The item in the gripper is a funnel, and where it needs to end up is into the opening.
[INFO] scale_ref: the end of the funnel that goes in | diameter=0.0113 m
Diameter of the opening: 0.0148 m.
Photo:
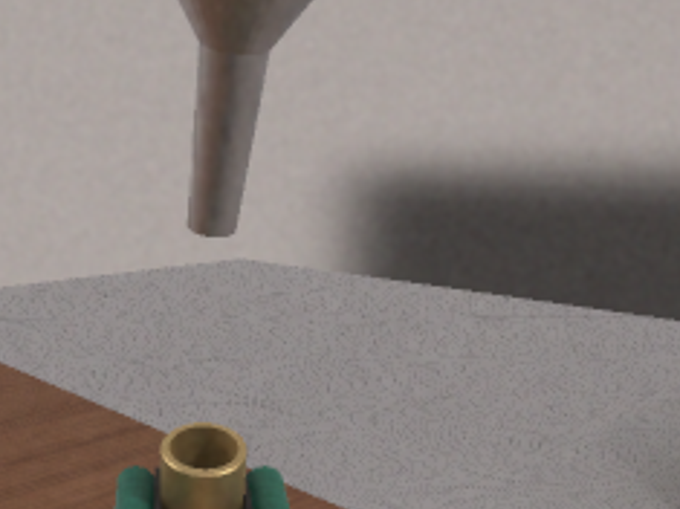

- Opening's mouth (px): (203, 447)
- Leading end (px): (211, 226)
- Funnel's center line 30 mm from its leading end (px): (234, 50)
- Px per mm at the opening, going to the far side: 2.9
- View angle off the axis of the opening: 52 degrees

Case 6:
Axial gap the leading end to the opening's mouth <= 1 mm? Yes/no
No
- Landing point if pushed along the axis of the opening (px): (203, 433)
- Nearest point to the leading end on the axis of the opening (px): (211, 237)
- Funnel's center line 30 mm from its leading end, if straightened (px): (218, 48)

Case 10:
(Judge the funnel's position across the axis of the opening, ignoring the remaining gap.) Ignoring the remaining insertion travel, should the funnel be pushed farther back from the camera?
No.
